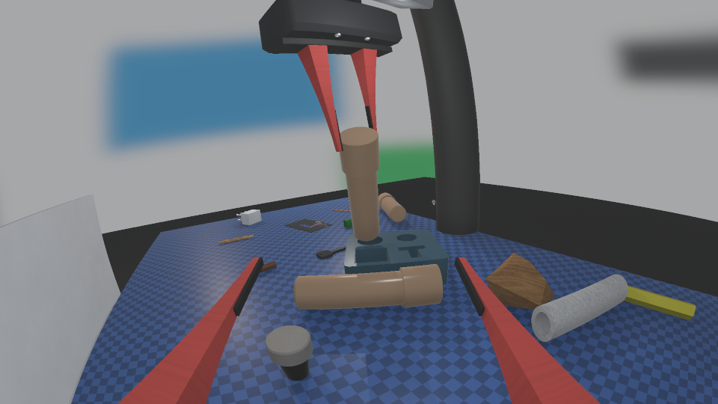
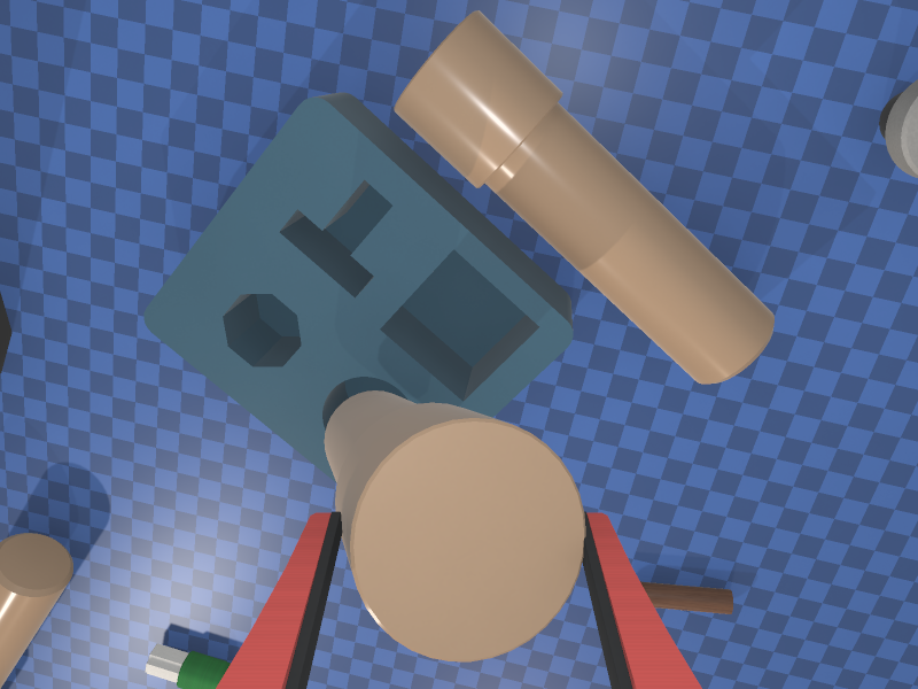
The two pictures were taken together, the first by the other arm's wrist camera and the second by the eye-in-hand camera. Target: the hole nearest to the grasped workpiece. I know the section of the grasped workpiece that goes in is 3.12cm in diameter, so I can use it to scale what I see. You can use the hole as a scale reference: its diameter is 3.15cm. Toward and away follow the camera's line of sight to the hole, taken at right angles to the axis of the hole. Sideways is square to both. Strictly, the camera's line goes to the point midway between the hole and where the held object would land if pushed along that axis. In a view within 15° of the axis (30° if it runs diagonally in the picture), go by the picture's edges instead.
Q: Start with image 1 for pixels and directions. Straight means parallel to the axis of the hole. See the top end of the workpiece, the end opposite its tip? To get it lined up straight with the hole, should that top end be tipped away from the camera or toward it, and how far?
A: Away from the camera, 29.2 degrees.

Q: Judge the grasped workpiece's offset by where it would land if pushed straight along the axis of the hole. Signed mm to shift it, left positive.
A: -3.7 mm

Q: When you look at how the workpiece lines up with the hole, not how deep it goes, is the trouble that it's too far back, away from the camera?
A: No
